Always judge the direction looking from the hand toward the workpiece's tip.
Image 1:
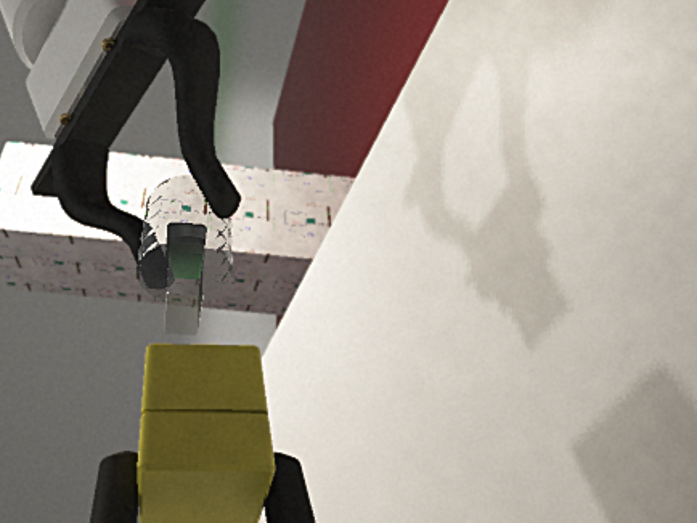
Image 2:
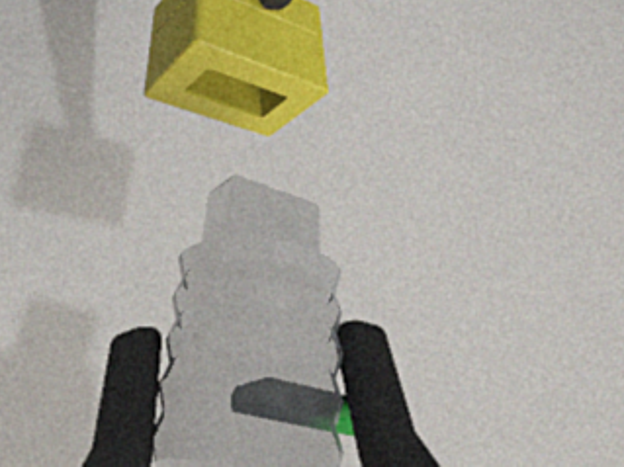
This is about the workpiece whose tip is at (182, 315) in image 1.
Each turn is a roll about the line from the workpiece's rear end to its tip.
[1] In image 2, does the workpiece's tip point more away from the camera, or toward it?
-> Away

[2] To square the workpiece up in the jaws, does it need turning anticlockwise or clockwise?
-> Anticlockwise
